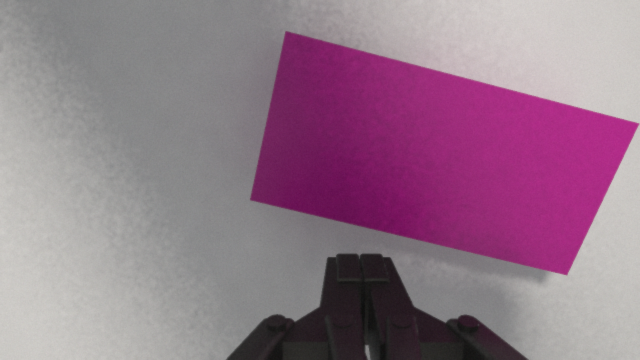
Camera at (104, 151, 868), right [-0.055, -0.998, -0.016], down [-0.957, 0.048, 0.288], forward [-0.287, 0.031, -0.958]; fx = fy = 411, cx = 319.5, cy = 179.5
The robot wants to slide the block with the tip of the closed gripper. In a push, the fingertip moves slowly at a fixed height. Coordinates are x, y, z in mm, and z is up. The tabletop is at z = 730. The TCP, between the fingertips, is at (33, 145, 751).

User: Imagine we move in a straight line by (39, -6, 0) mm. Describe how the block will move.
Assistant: It slides, and turns clockwise by about 25° (seen from above).
